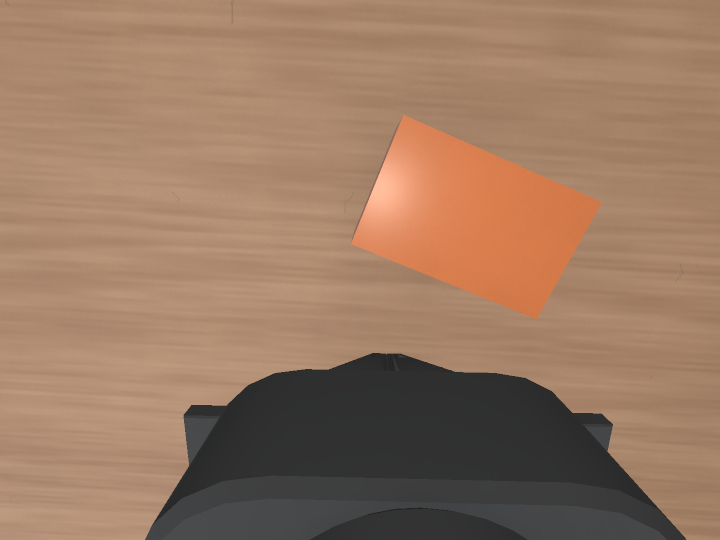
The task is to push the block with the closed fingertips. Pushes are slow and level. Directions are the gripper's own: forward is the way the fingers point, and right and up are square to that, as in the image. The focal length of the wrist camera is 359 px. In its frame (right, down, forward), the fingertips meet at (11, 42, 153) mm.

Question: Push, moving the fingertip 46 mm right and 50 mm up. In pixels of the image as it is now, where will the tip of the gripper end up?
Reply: (507, 253)

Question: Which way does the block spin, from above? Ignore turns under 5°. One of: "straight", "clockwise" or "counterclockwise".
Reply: counterclockwise

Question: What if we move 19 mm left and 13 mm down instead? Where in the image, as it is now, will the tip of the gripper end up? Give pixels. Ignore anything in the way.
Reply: (341, 395)
